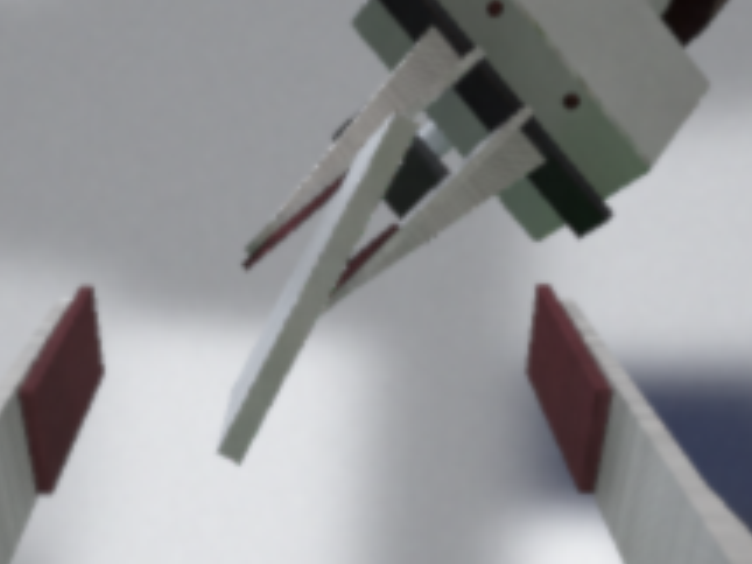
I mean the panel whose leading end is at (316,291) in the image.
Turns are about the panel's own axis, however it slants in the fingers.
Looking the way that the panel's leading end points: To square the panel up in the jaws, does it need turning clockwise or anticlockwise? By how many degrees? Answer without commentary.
20.6° anticlockwise
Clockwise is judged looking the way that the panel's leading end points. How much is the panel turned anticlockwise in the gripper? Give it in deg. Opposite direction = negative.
-20.6
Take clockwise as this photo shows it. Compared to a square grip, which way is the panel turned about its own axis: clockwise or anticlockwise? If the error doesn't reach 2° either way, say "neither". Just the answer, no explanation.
anticlockwise
